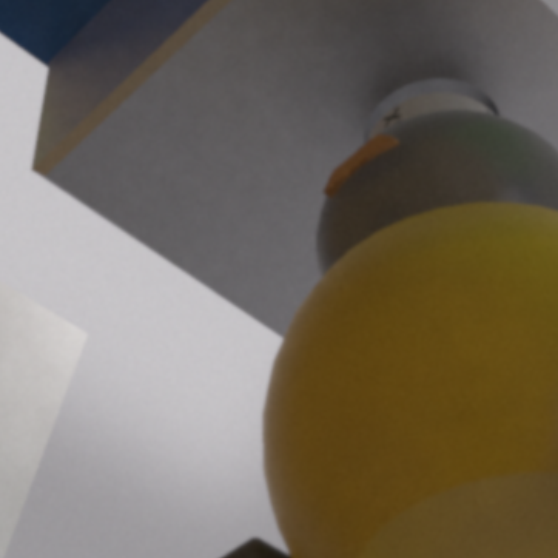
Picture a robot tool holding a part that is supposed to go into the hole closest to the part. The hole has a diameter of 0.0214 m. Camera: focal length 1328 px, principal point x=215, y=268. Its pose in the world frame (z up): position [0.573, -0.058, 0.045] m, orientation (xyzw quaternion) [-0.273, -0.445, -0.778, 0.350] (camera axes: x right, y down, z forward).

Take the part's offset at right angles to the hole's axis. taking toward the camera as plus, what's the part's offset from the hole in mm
+2.2 mm
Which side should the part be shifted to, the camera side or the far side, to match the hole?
The far side, 2.2 mm.
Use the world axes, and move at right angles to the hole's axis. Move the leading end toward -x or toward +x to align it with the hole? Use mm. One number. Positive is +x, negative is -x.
0.9
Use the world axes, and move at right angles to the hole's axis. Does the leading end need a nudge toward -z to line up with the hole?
No
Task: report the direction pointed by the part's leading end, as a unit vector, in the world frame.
[-0.42, 0.91, 0.04]
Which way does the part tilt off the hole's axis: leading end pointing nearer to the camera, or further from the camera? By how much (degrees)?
3° further
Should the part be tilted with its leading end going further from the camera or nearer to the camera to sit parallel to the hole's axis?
Nearer
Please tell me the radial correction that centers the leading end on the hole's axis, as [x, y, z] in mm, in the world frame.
[0.9, 0.5, 1.9]
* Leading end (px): x=434, y=149
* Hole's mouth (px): x=432, y=136
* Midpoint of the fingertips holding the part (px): x=496, y=480
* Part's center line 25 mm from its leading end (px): x=455, y=253
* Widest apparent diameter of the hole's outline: 139 px
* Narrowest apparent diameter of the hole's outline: 108 px
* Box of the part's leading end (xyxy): [367, 92, 501, 202]
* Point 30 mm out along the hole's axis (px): x=458, y=265
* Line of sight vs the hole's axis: 38°
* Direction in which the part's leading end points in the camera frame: [0.01, -0.64, 0.77]
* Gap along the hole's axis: 6.1 mm
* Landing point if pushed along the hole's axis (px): x=429, y=125
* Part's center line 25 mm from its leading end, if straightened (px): x=456, y=260
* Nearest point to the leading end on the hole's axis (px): x=437, y=160
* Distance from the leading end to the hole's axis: 2.2 mm
